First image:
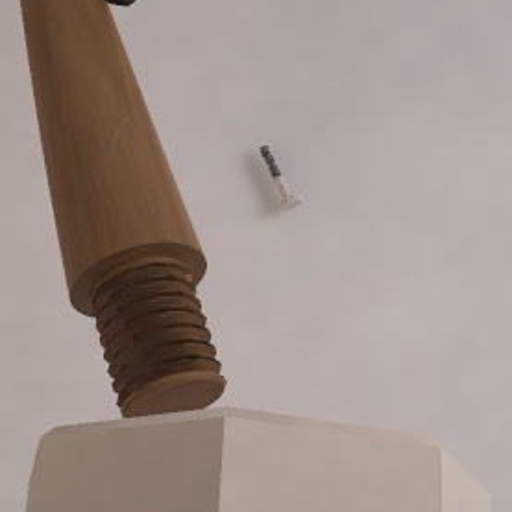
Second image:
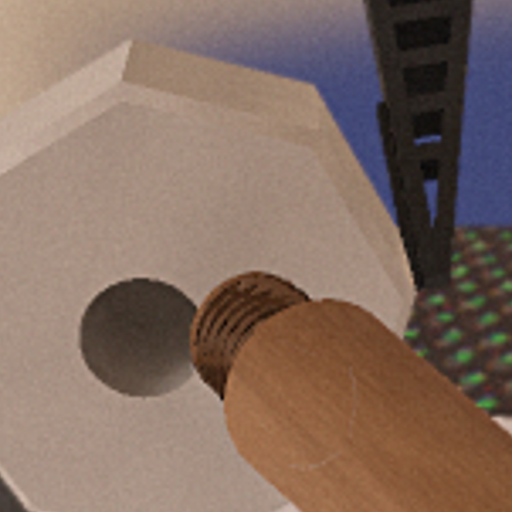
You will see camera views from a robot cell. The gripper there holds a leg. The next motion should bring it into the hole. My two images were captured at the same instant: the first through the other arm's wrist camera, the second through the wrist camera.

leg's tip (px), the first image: (174, 402)
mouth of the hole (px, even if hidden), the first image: (273, 479)
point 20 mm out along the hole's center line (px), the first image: (279, 346)
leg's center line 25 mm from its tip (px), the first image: (130, 254)
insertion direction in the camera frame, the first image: [-0.03, 0.93, -0.36]
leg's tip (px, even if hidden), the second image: (248, 332)
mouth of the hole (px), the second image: (142, 338)
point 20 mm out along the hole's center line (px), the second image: (135, 414)
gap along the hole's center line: 9.8 mm
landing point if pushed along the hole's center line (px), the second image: (247, 299)
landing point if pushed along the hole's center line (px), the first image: (169, 470)
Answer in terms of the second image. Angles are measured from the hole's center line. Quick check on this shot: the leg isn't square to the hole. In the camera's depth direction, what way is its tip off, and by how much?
Away from the camera, 6°
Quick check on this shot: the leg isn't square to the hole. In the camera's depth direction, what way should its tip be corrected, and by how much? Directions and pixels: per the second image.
Toward the camera, 6°
